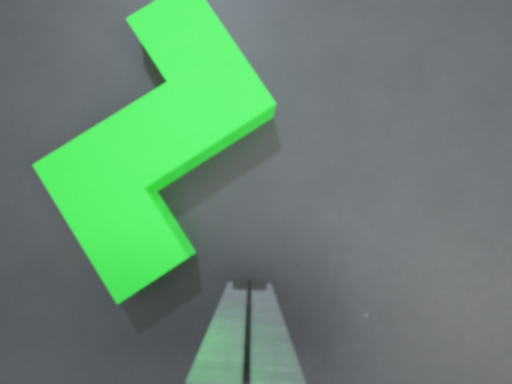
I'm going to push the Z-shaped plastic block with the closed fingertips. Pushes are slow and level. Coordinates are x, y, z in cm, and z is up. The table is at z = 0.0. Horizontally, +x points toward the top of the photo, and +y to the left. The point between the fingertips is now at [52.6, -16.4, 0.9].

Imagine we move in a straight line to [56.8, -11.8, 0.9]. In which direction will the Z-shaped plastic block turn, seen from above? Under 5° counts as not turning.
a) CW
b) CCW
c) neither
a
